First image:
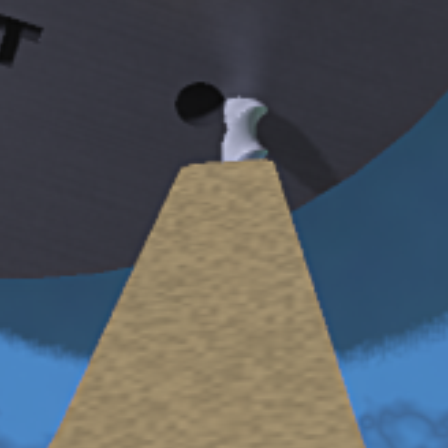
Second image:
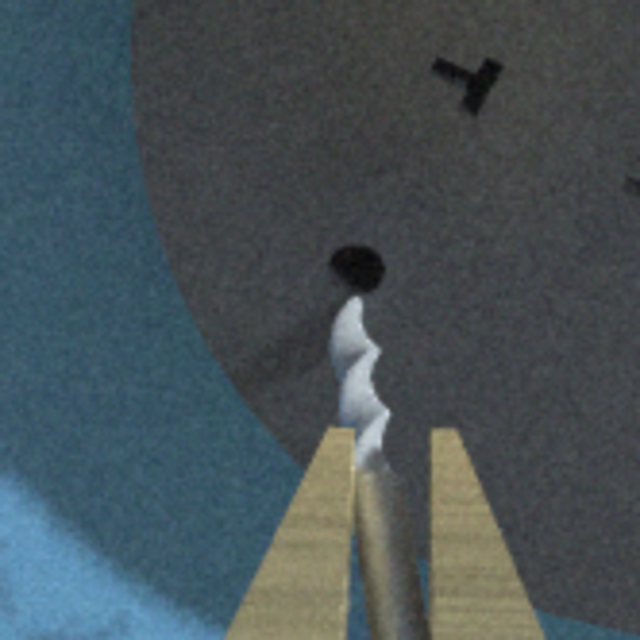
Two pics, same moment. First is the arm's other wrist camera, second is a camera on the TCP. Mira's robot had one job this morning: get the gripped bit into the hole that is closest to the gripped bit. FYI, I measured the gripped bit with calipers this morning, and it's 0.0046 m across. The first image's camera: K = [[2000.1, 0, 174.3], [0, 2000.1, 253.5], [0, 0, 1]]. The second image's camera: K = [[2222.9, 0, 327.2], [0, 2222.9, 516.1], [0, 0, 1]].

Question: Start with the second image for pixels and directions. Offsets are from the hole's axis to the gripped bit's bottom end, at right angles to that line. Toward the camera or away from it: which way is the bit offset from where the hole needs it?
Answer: Away
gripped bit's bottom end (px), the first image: x=246, y=107
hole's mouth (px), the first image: x=200, y=104
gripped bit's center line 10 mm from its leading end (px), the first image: x=244, y=144
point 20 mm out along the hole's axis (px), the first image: x=194, y=201
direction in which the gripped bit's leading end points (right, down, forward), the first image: [0.04, -0.44, 0.89]
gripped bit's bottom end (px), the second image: x=349, y=317
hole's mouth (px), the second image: x=356, y=270
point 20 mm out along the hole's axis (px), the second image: x=349, y=372
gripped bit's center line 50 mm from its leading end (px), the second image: x=397, y=625
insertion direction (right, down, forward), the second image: [0.04, -0.54, 0.84]
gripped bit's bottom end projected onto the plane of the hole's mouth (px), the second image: x=349, y=315
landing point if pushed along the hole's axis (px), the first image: x=246, y=106
